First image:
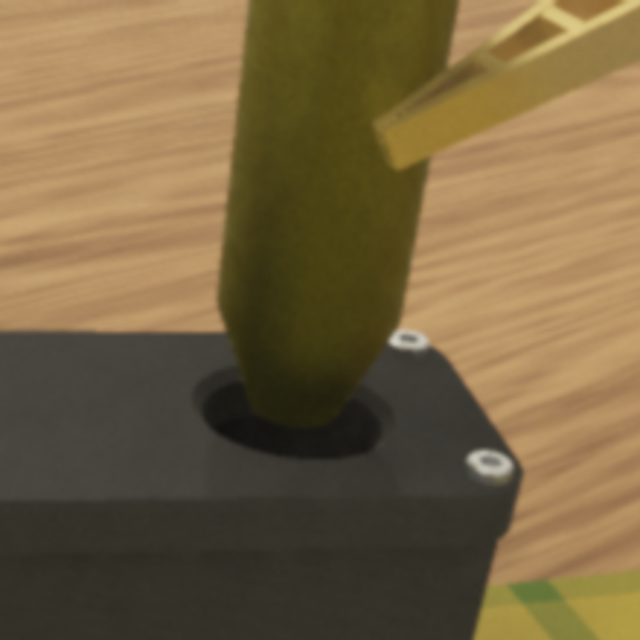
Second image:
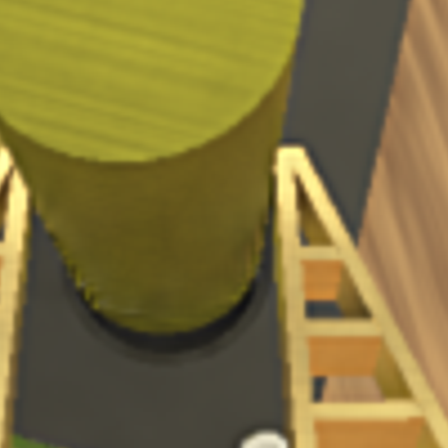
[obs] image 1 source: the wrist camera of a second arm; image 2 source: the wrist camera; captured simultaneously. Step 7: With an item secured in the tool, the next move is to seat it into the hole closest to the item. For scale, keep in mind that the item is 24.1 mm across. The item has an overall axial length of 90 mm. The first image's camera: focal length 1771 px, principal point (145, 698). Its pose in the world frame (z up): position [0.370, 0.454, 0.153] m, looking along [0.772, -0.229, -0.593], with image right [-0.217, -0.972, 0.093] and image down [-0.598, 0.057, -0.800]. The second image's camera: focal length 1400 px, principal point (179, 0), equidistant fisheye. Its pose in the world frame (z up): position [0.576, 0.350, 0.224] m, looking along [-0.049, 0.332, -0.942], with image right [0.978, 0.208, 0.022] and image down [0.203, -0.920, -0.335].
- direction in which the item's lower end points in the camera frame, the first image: [-0.07, 0.76, 0.64]
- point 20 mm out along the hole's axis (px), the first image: (315, 269)
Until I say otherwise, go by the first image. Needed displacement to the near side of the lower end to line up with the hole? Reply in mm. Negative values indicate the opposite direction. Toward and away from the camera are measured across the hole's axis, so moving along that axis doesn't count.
0.0
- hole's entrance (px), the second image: (167, 258)
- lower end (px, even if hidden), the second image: (167, 257)
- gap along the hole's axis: 0.8 mm
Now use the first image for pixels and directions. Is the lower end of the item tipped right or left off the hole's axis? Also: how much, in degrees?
right, 1°
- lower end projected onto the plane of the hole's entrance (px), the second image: (166, 258)
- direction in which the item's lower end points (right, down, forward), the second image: [0.02, 0.38, 0.93]
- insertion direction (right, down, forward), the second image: [-0.02, 0.34, 0.94]
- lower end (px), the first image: (294, 403)
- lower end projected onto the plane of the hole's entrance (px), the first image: (293, 409)
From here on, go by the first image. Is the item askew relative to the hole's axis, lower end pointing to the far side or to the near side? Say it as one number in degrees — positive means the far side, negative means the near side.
4
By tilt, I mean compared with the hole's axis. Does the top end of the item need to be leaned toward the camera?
No
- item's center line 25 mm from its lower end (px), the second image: (159, 213)
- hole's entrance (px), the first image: (293, 409)
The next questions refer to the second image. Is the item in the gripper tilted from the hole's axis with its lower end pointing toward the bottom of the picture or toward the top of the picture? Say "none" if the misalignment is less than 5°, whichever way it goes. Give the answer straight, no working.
none
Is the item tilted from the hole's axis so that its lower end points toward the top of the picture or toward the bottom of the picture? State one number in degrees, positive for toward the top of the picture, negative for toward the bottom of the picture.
-2
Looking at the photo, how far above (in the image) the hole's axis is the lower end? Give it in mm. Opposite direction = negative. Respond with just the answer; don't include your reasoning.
0.0
